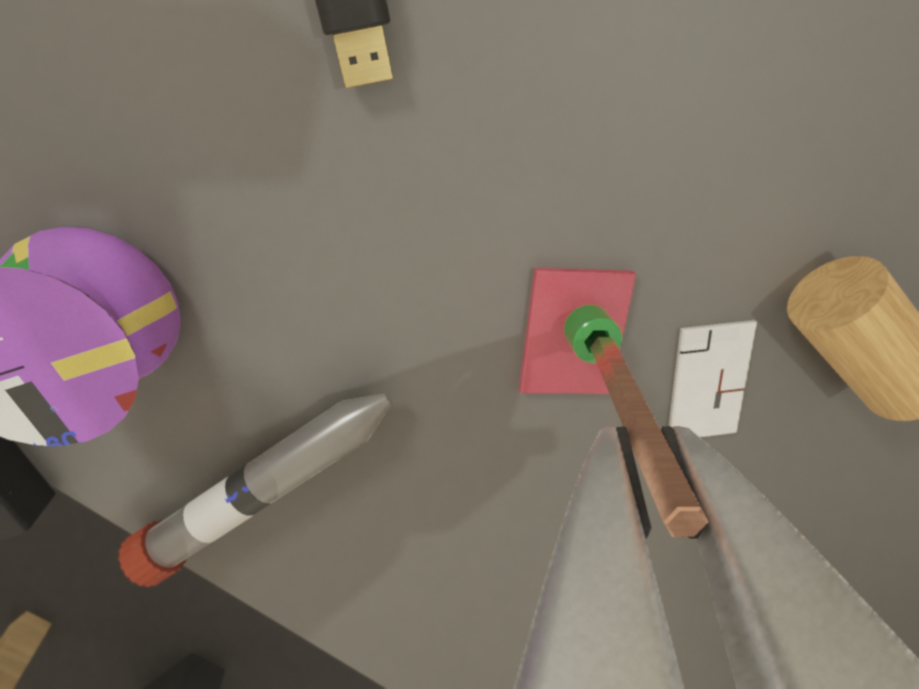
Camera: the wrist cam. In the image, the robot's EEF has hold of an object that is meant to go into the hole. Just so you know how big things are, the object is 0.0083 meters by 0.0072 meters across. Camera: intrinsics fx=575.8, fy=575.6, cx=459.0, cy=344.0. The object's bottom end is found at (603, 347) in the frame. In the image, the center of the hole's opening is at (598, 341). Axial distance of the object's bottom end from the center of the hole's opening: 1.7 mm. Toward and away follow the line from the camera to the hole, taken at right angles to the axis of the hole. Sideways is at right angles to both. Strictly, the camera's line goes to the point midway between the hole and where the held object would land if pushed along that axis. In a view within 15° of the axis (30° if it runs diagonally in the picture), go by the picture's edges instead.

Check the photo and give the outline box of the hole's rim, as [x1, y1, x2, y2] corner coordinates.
[584, 330, 611, 353]
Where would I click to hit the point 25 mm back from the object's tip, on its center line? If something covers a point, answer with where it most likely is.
(623, 390)
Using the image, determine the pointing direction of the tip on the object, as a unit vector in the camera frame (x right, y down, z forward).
[0.02, -0.44, 0.90]
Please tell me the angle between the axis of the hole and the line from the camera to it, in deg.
33.0
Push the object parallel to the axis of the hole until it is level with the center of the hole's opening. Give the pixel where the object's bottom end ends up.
(601, 344)
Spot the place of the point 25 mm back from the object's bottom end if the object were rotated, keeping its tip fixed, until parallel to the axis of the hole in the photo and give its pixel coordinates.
(635, 390)
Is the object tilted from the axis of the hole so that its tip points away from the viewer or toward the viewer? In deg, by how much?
4.8 deg away
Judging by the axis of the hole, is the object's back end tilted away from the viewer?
no
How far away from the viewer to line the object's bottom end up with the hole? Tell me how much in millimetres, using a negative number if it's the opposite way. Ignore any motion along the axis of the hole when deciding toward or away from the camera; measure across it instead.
-1.6
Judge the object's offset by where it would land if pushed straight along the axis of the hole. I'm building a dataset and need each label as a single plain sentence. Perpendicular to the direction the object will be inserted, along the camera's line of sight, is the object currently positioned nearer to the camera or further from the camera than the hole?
It is positioned further from the camera.
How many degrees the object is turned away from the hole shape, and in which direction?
5.1° counterclockwise
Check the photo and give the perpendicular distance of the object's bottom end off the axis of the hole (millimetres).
1.7
